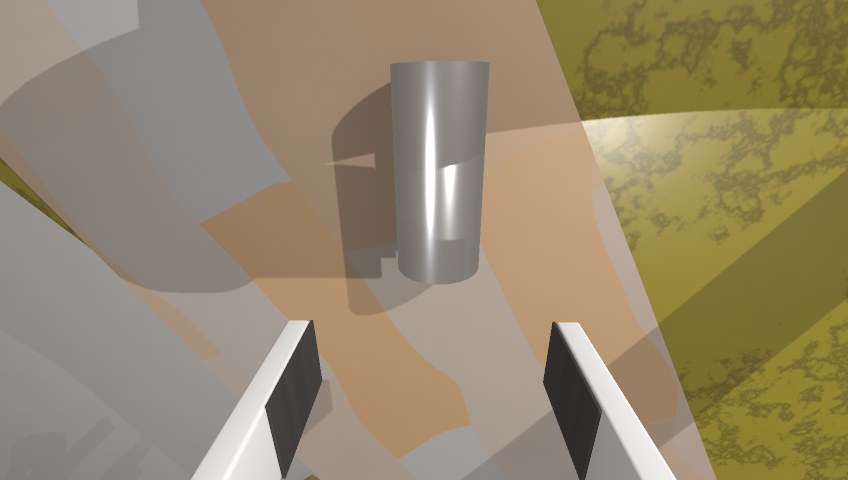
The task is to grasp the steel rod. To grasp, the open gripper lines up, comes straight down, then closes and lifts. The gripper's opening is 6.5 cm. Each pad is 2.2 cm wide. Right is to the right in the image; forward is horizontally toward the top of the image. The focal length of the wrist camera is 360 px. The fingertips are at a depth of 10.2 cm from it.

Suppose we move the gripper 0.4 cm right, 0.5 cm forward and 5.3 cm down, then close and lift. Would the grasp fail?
Yes
